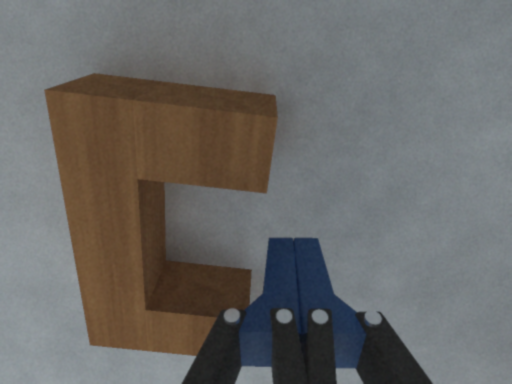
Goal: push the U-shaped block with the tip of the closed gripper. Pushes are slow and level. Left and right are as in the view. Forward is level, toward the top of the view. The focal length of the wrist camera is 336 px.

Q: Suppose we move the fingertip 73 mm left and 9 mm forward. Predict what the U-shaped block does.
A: It slides along with almost no turn.
